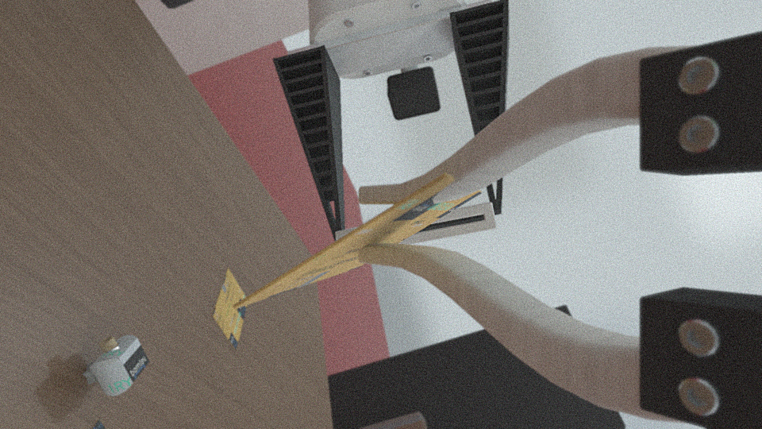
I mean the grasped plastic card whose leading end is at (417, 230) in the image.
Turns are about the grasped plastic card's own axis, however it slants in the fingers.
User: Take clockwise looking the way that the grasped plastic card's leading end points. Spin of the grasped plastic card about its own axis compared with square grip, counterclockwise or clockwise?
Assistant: Counterclockwise

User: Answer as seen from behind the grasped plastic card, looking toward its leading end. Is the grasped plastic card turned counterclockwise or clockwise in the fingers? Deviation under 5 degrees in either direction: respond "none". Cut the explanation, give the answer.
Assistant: Counterclockwise

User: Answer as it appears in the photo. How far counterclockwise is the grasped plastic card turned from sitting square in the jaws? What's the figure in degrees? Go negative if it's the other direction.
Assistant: 31

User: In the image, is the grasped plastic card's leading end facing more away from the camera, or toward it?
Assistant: Away
